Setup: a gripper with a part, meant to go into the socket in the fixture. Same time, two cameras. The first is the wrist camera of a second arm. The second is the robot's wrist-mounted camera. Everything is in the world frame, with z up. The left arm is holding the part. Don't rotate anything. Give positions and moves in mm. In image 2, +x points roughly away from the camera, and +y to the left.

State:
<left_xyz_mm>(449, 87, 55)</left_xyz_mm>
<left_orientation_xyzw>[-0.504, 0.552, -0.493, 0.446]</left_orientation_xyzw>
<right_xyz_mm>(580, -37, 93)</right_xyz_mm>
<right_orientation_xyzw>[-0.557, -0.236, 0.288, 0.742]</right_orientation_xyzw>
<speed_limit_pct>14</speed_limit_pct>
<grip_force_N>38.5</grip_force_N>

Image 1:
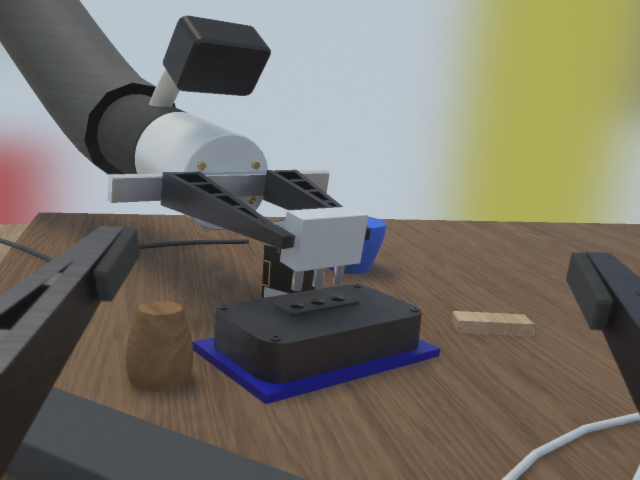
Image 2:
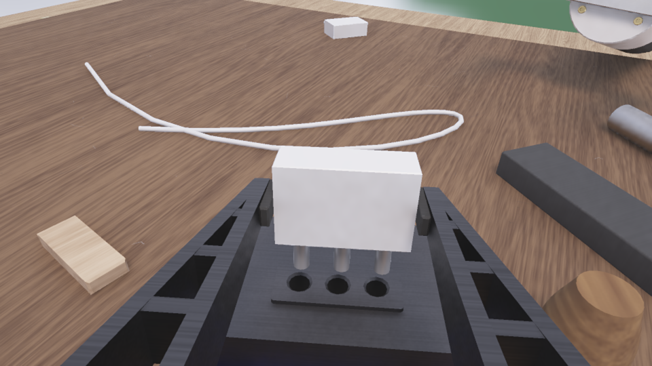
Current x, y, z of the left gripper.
(449, 87, 55)
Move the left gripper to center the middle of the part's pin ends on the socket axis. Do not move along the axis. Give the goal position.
(449, 88, 55)
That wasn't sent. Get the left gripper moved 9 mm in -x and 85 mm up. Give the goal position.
(440, 87, 140)
